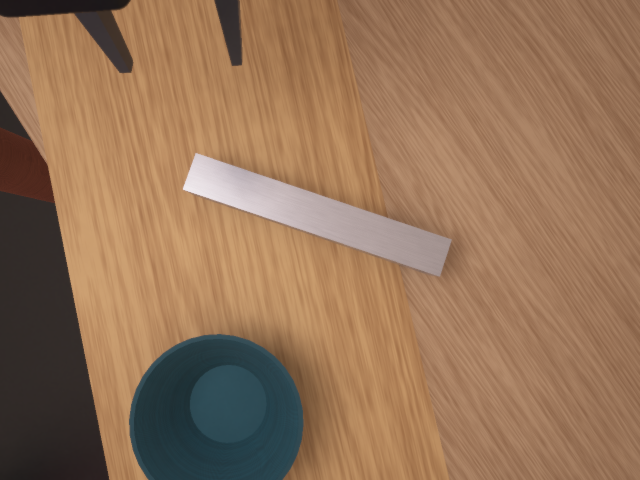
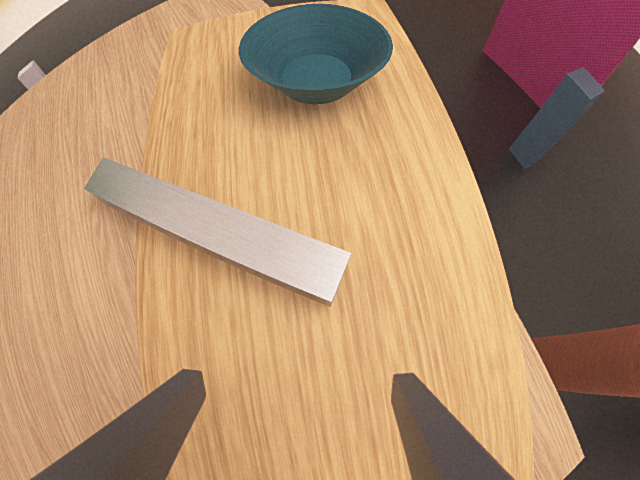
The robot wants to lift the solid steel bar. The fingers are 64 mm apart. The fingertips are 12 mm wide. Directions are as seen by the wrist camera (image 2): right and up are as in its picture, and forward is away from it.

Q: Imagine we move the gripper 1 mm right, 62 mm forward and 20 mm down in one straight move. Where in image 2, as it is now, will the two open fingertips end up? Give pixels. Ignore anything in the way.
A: [247, 369] and [367, 370]

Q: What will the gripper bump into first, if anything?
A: Nothing

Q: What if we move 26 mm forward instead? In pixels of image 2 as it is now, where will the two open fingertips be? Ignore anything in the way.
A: [223, 357] and [377, 359]

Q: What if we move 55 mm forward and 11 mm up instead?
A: [238, 316] and [367, 317]

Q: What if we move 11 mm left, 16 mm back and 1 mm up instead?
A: [155, 395] and [366, 408]

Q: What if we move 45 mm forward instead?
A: [234, 343] and [370, 344]

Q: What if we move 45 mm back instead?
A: [143, 457] and [433, 471]

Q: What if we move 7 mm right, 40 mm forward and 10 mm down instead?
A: [248, 366] and [386, 366]

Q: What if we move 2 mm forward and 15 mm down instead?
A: [210, 416] and [387, 420]
